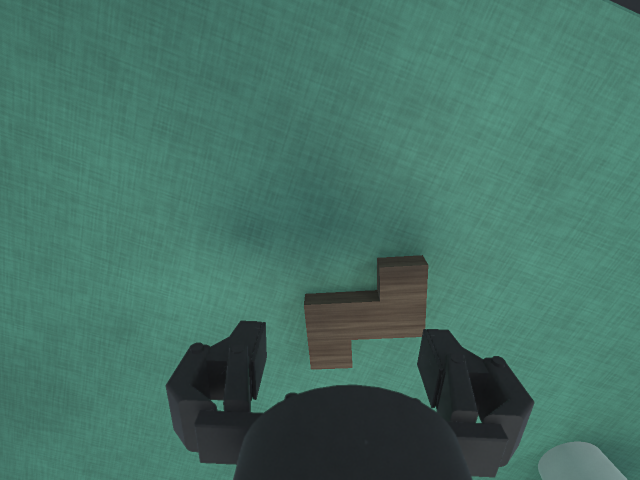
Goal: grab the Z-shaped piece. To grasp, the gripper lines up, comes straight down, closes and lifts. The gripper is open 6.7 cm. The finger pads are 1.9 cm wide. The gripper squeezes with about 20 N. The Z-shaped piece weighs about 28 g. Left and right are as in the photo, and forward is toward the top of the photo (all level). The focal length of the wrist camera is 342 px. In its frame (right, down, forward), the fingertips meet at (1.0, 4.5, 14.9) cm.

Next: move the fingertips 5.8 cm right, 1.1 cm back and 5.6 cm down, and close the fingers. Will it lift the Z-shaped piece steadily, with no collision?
No.

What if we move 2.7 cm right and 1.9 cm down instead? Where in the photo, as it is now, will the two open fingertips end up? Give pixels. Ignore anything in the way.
(329, 315) and (467, 321)

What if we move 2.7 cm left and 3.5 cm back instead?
(215, 398) and (355, 404)

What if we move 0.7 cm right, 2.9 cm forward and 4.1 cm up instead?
(261, 351) and (490, 361)

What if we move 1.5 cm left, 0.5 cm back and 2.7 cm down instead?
(247, 313) and (377, 319)

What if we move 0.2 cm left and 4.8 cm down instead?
(277, 285) and (395, 290)

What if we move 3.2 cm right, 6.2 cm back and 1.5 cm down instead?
(336, 415) and (459, 421)

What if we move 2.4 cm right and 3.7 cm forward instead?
(322, 264) and (492, 272)
